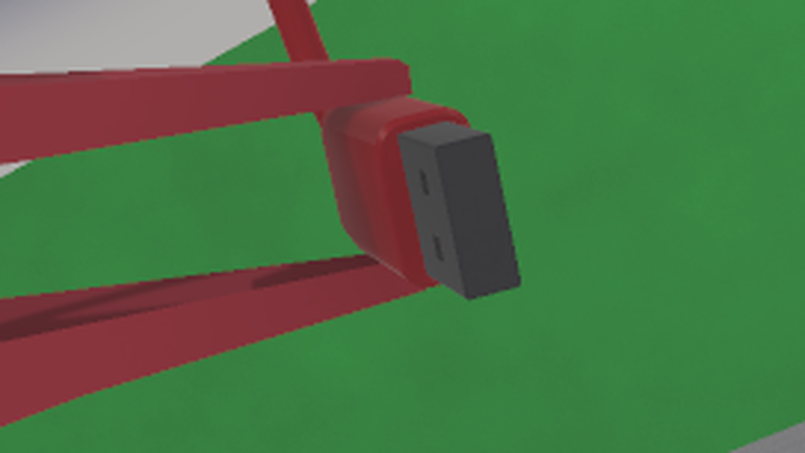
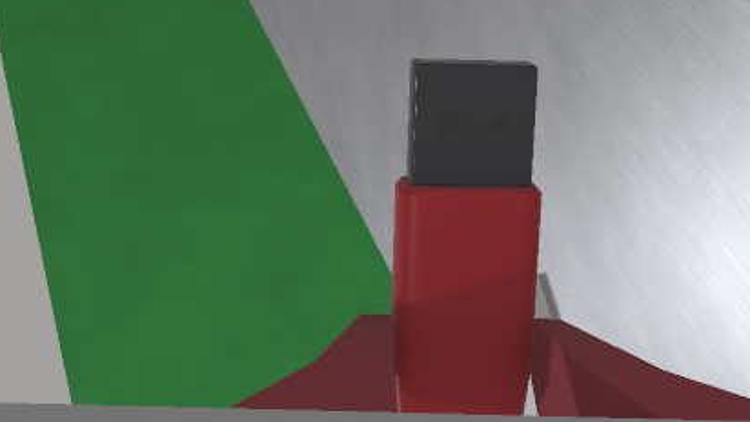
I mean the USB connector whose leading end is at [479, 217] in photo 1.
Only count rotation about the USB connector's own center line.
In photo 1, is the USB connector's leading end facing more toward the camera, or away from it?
toward
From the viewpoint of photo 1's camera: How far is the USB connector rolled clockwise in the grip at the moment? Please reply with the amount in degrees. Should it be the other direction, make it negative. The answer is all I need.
-5
